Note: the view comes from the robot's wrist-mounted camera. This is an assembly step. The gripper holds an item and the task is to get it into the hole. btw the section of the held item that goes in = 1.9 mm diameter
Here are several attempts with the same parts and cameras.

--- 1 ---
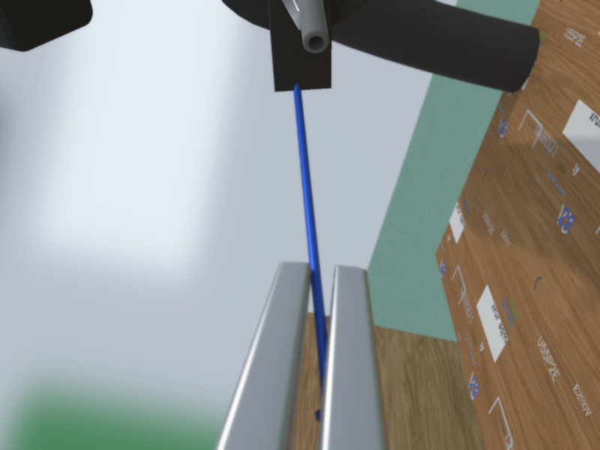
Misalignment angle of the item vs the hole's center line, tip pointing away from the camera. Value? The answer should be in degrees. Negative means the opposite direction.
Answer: 0
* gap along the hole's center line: 8.3 mm

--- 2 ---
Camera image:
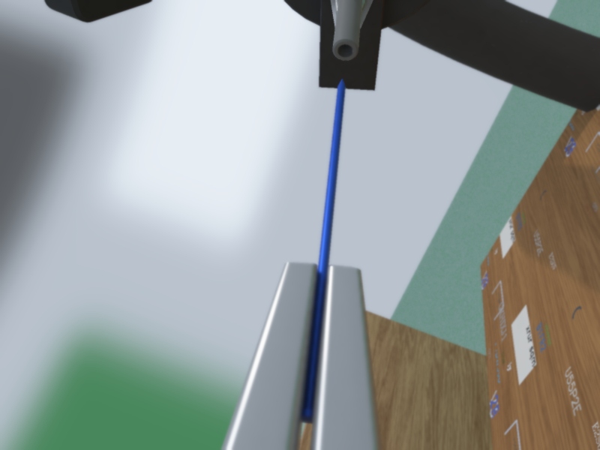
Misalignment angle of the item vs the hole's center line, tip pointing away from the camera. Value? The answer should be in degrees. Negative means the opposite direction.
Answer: 0
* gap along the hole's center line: 10.2 mm

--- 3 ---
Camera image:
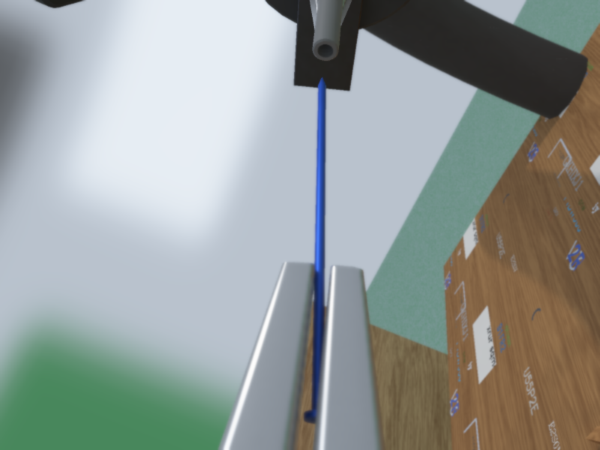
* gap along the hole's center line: 7.8 mm

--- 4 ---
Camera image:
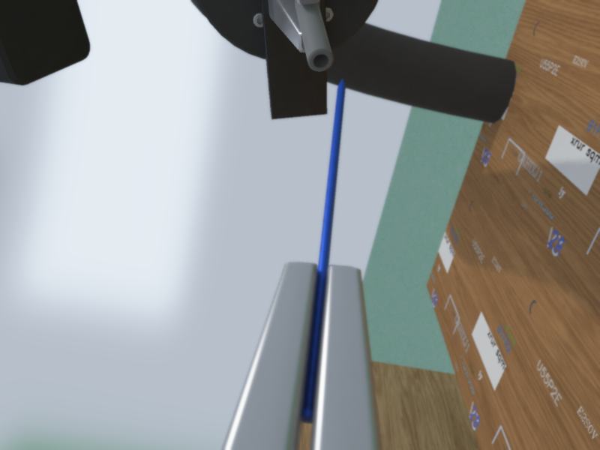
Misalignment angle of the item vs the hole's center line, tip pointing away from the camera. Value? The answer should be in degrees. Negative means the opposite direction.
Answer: -2
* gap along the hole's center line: 8.4 mm

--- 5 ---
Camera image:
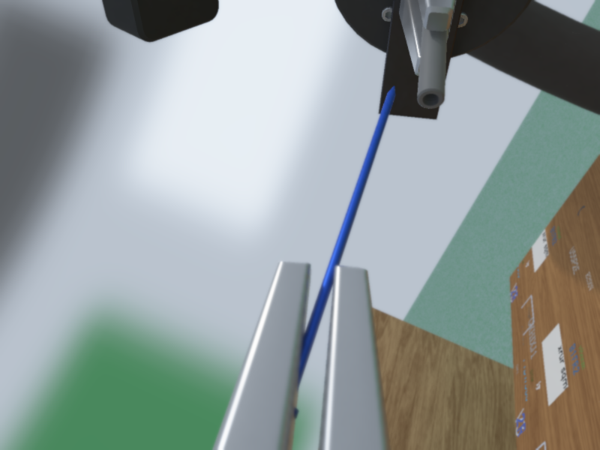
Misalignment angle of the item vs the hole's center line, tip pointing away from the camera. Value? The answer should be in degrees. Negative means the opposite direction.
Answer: 2
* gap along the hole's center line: 0.2 mm

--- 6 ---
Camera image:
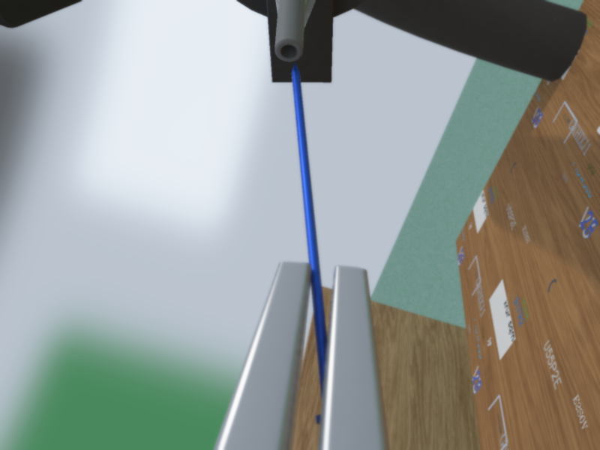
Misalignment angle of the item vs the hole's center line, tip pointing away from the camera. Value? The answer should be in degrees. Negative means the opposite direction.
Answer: -2
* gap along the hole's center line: 0.2 mm

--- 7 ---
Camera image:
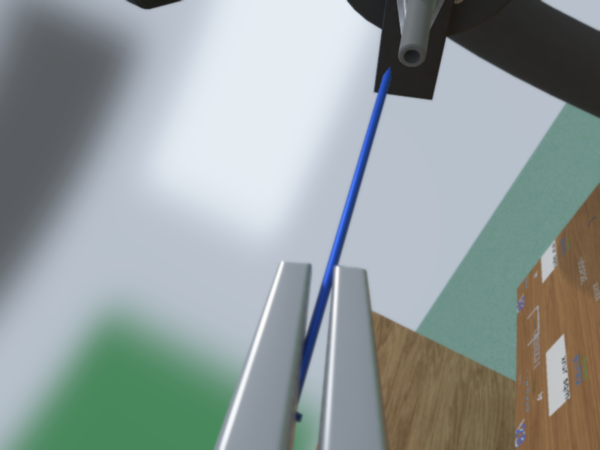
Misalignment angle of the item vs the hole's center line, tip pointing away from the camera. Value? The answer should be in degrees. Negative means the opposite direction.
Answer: -6
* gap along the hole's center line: 6.0 mm

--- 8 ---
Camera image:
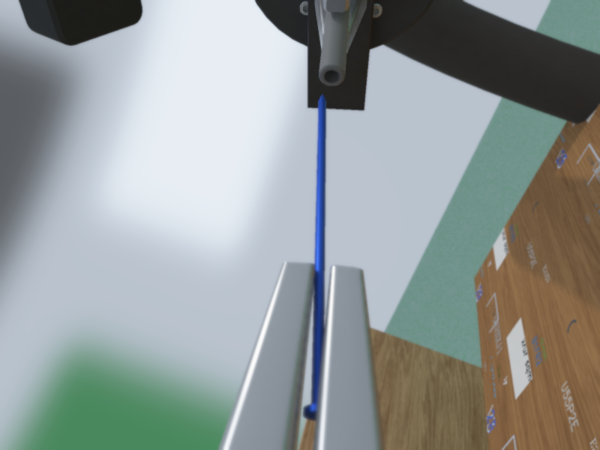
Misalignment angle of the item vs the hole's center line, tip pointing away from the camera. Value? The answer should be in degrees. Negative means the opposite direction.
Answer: 4
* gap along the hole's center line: 2.9 mm
